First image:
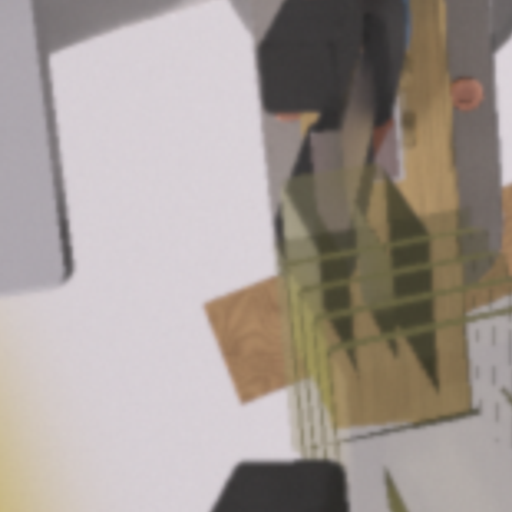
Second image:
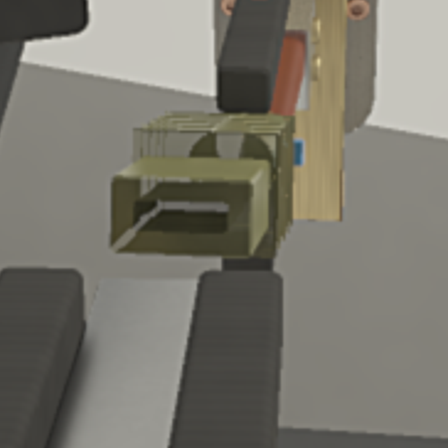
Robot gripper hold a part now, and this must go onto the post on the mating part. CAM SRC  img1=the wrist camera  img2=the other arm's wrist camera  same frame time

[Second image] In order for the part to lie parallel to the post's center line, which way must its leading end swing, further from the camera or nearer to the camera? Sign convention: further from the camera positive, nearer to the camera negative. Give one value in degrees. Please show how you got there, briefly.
Leading end at [180, 217]
50 mm back along its center line: [250, 145]
If it were straight, that would be at [221, 40]
The difference has a component of 88.9 px further from the camera
At about 6.46 px/mm, that's 88.9 / 6.46 = 13.8 mm
Its back end leans asin(13.8 / 50) = 16° that way, so its leading end points nearer to the camera
So: +16
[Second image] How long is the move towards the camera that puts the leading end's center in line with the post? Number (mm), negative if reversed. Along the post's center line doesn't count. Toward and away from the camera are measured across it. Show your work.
The second image: leading end at [180, 217], post at [152, 292]
The first image: leading end at [338, 254], post at [330, 182]
Let g be the gap along the axis, d the offset away from the second image's camera, and s the offset to the right in the second image
s ≈ 0.9 mm
In the second image it looks 7.7 mm out along the axis: 0.55 g - 0.83 d + 0.01 s = 7.7
In the first image it looks 2.1 mm across the axis (right is positive): 0.84 d + 0.54 s = 2.1
Solving: g = 16.9 mm, d = 1.9 mm
So: +1.9
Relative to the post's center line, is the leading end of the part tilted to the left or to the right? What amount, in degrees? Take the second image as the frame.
9° left
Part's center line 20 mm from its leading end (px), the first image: [406, 372]
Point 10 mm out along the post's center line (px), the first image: [319, 221]
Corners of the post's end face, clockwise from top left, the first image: [310, 132], [340, 131], [349, 230], [319, 232]
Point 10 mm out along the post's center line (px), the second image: [167, 233]
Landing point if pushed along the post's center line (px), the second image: [158, 312]
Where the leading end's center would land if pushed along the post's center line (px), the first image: [354, 185]
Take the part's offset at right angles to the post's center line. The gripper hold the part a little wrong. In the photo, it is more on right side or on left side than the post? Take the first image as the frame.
Right side
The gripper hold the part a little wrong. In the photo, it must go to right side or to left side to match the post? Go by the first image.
Left side
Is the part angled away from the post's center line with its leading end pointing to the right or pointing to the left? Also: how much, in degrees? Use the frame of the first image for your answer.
18° left
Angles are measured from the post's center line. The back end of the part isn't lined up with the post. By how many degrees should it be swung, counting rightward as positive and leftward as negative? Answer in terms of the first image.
-18°
